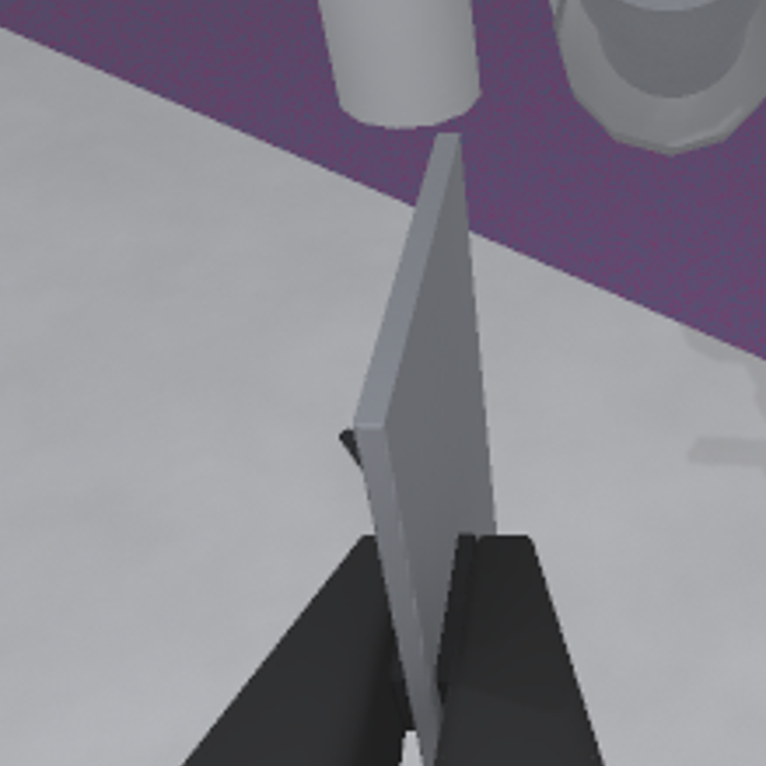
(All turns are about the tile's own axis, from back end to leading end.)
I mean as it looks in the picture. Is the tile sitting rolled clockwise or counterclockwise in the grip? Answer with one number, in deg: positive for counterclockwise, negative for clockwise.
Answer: -2
